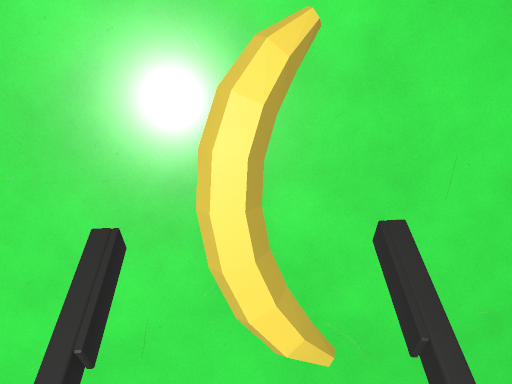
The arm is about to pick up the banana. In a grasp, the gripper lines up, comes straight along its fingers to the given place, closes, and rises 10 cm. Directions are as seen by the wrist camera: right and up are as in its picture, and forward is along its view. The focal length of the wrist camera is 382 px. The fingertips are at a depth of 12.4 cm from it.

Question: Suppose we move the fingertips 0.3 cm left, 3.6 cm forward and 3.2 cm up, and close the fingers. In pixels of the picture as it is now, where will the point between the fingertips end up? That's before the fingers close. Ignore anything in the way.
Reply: (244, 148)

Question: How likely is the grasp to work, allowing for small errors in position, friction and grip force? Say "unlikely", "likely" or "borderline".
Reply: borderline

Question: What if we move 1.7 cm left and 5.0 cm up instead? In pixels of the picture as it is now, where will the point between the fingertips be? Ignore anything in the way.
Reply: (198, 79)

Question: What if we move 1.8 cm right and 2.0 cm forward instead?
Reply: (298, 228)

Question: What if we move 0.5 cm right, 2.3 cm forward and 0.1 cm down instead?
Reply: (262, 229)

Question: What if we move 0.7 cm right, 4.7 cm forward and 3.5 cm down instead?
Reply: (267, 299)
